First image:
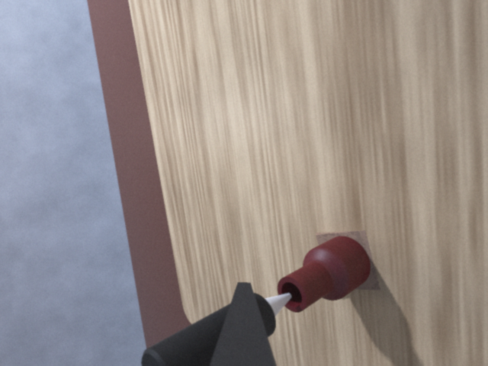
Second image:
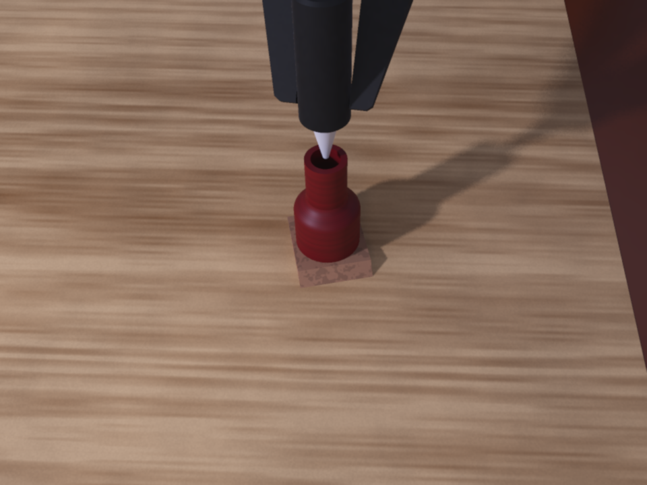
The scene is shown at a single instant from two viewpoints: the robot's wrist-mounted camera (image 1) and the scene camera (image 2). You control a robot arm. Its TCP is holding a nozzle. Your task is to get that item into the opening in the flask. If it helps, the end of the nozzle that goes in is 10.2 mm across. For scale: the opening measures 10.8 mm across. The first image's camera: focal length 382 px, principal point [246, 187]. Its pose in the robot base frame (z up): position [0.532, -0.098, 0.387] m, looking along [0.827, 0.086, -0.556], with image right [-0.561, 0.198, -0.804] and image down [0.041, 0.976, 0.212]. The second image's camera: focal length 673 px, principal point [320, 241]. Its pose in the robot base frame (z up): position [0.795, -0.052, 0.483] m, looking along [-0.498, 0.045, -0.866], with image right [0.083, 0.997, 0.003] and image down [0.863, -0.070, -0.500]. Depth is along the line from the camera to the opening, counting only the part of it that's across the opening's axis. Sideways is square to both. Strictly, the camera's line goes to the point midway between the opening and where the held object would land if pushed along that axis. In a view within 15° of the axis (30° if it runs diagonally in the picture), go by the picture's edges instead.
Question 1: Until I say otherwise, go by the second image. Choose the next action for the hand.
It's lined up and straight, so slide it straight in.
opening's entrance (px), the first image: [291, 294]
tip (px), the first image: [289, 295]
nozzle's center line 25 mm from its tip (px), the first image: [246, 321]
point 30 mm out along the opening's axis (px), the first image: [239, 326]
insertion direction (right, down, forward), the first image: [0.70, -0.19, 0.69]
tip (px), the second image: [325, 156]
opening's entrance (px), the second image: [325, 158]
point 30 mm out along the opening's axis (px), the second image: [323, 89]
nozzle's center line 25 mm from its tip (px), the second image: [324, 99]
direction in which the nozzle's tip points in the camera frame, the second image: [0.02, 0.64, 0.77]
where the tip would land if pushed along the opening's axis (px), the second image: [325, 158]
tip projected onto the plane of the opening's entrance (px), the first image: [290, 294]
